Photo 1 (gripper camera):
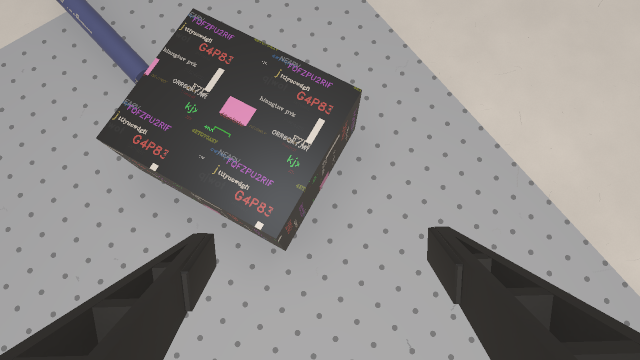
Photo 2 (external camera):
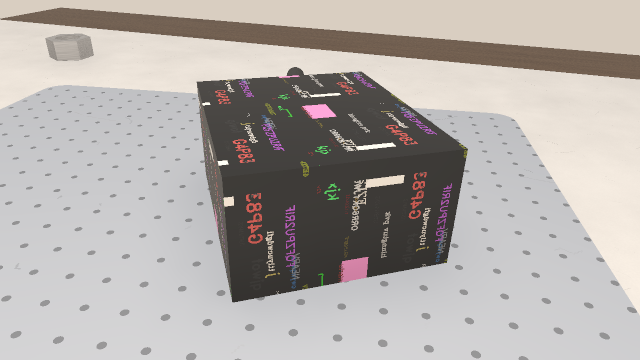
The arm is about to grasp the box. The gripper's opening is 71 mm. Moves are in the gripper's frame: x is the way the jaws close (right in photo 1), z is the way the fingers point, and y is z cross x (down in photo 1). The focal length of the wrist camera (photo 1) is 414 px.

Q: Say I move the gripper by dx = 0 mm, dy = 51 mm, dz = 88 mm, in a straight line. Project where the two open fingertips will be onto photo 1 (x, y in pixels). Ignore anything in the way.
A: (259, 270) and (384, 266)

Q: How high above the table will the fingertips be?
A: 27 mm

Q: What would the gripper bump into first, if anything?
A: Nothing

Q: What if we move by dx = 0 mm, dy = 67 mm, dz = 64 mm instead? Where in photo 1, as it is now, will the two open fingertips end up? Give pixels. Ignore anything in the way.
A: (255, 319) and (391, 315)

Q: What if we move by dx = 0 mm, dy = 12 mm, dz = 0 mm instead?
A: (218, 280) and (425, 275)

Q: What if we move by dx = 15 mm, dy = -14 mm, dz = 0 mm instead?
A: (257, 207) and (474, 201)

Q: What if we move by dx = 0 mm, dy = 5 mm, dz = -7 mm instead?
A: (212, 272) and (431, 266)
